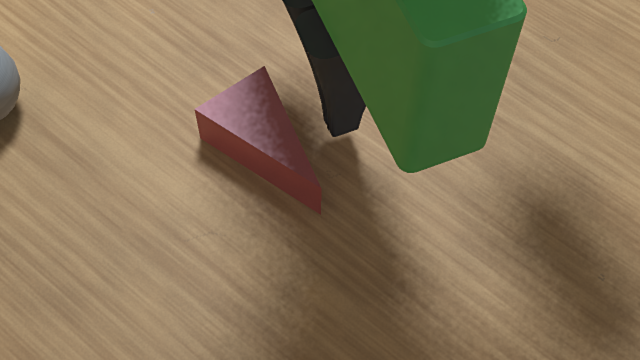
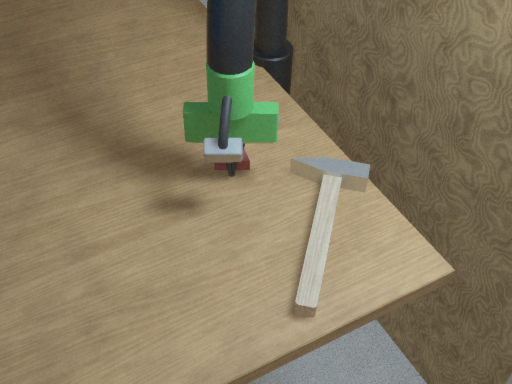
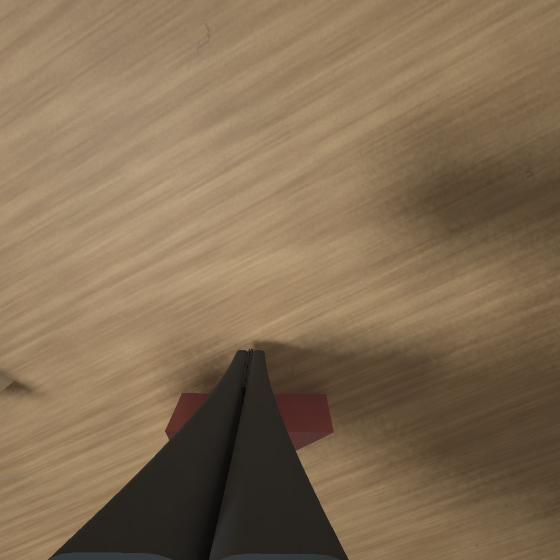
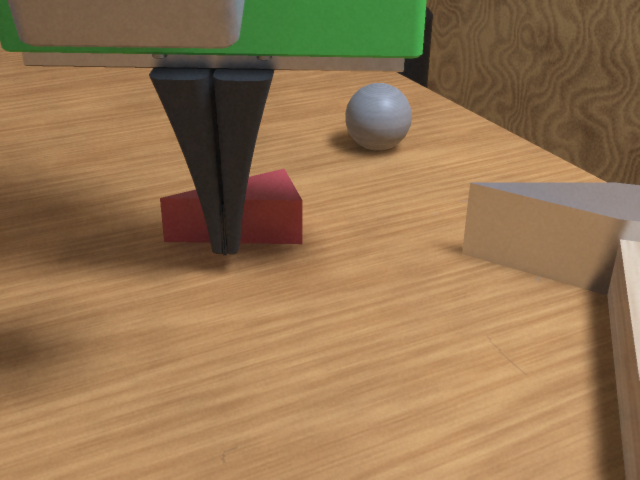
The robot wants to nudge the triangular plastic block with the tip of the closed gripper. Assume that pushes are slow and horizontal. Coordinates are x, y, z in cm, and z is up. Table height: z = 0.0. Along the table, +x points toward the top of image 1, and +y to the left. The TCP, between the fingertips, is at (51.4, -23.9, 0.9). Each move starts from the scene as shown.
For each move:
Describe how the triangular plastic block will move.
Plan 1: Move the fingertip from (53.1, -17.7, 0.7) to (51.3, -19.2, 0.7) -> It slides, and turns counterclockwise by about 10° (seen from above).
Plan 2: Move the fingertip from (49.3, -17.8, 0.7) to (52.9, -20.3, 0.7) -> It slides, and turns clockwise by about 55° (seen from above).
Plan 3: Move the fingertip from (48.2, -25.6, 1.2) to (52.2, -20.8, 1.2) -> It slides, and turns counterclockwise by about 10° (seen from above).
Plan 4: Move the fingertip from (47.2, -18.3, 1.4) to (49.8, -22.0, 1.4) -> It slides, and turns counterclockwise by about 30° (seen from above).
